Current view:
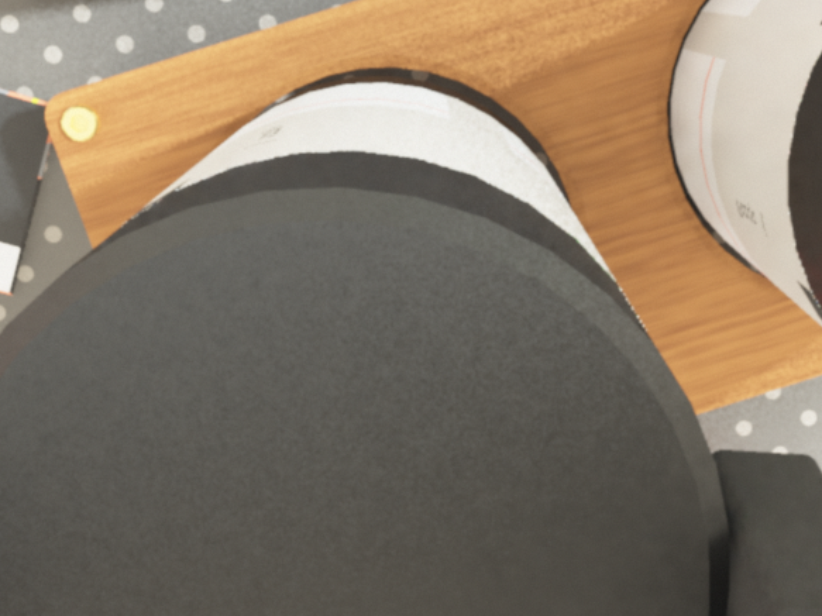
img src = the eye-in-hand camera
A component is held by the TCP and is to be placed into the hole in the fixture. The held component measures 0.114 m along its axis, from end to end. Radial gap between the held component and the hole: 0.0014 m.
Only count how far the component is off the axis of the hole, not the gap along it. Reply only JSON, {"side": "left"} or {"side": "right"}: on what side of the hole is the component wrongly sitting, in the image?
{"side": "left"}
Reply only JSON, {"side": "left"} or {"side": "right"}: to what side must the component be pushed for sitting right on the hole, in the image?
{"side": "right"}
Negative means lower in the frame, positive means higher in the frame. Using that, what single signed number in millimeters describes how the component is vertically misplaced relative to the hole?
+1 mm
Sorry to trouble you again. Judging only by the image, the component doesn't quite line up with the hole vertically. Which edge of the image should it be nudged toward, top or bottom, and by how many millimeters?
Bottom, 1 mm
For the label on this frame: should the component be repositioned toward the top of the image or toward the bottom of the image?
Bottom
